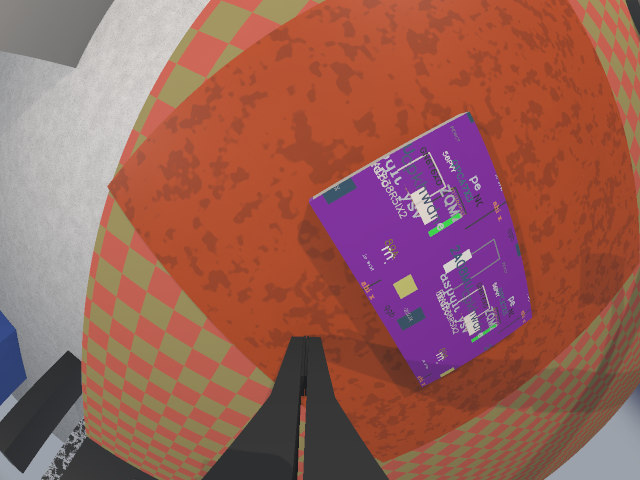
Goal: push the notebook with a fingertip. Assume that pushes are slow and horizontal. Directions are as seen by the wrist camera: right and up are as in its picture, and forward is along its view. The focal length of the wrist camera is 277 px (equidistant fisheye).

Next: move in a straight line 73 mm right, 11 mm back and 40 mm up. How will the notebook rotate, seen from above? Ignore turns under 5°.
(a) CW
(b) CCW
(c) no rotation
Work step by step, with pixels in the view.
The push goes from (306, 345) to (438, 279).
In the view, it goes mostly right.
The center of mass is at (448, 270).
The push's line passes through the center of mass.
Pushing right, through the center of mass, slides it with almost no turn.
Answer: c

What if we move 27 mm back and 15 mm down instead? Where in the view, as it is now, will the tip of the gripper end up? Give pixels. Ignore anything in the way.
(304, 391)
